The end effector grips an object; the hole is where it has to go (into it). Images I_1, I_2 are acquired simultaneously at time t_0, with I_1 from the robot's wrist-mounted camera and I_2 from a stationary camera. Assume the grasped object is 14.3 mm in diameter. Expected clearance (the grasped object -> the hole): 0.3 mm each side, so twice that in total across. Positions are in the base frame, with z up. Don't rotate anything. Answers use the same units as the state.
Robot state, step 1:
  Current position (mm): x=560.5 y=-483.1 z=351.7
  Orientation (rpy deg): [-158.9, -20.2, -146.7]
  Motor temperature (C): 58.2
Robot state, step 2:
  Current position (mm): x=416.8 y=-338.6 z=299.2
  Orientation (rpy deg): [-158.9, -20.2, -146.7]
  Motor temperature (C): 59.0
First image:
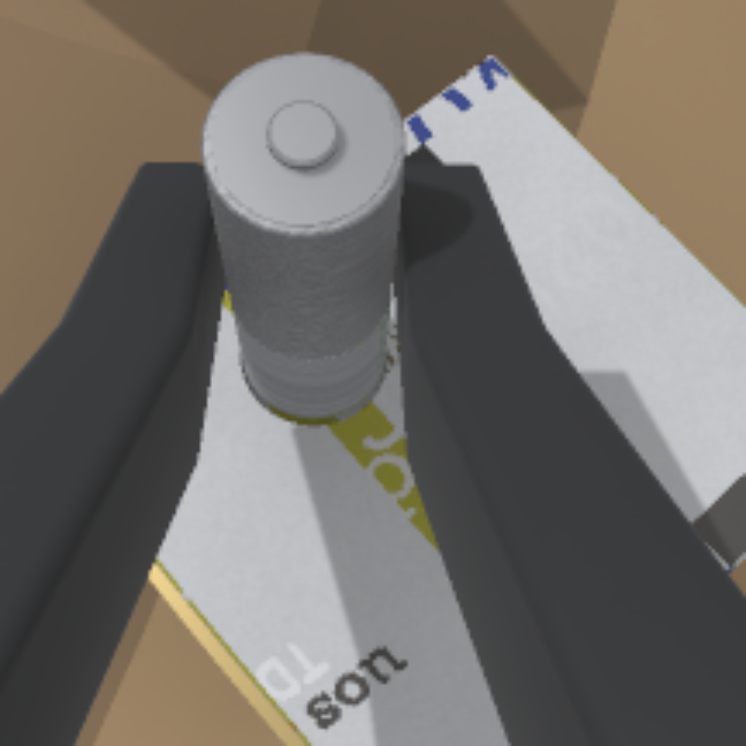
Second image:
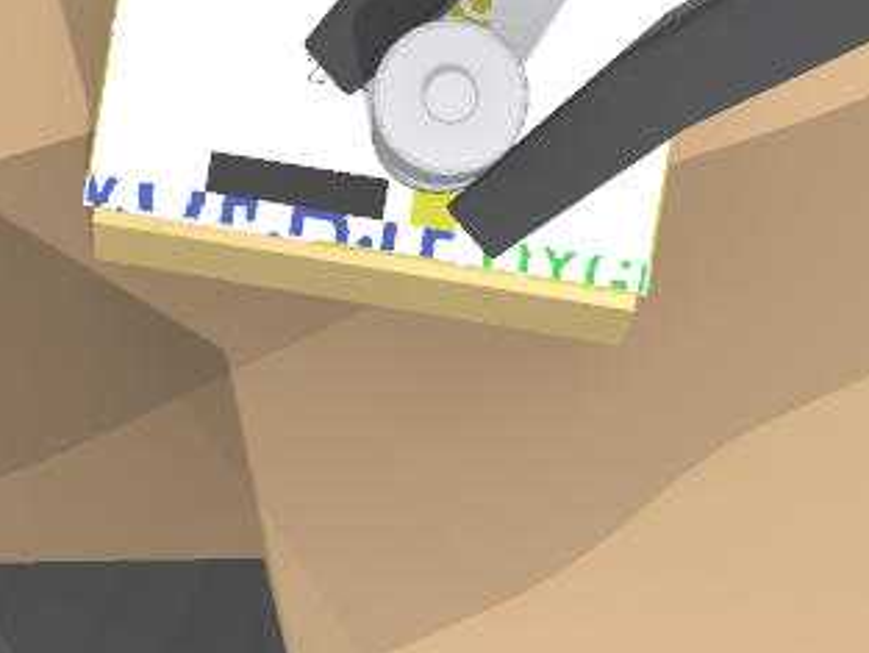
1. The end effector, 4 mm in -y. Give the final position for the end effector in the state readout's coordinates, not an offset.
x=416.8 y=-342.6 z=299.2

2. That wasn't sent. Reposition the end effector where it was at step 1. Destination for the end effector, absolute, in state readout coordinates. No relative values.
x=560.5 y=-483.1 z=351.7
